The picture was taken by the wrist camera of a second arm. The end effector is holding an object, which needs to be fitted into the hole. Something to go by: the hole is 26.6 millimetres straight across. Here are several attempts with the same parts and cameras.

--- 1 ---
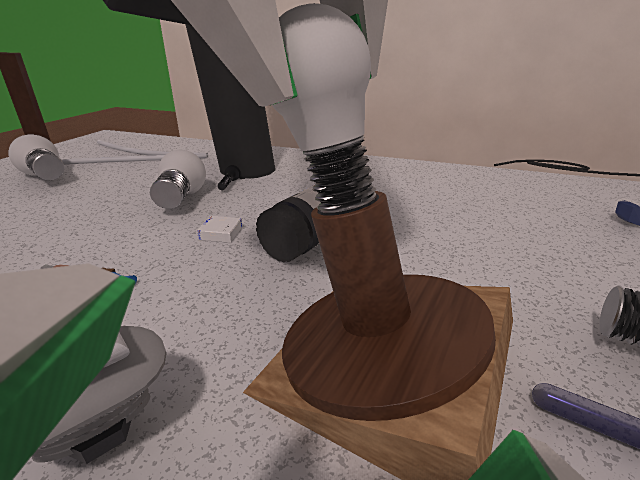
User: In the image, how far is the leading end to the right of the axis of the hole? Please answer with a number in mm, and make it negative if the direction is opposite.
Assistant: -0.2

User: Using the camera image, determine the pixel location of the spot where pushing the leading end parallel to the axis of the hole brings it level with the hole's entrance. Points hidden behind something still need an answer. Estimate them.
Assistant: (347, 203)

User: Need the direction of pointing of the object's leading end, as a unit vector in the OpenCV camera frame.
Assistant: [0.25, 0.91, 0.33]

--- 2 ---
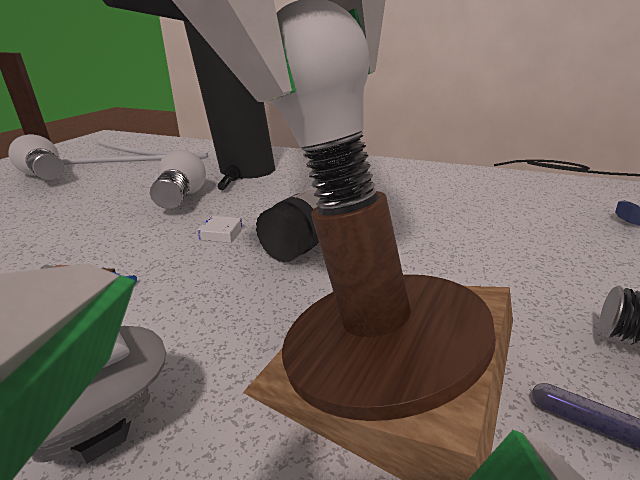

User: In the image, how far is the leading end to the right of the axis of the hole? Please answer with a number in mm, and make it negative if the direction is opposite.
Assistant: 0.0

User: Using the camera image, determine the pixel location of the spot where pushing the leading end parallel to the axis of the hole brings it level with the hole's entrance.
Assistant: (347, 203)

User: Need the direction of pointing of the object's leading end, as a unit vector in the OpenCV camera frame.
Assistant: [0.26, 0.91, 0.33]

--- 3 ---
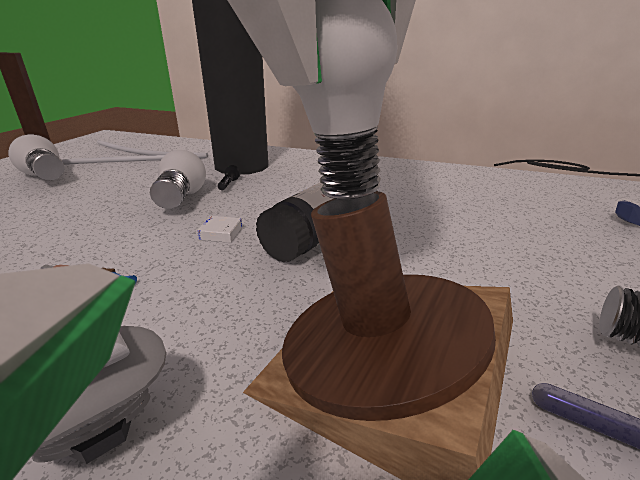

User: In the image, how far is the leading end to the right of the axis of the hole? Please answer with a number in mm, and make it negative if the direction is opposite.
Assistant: 2.7

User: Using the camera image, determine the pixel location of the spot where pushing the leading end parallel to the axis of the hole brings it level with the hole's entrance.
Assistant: (353, 199)

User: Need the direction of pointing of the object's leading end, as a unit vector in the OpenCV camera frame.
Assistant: [0.12, 0.88, 0.46]
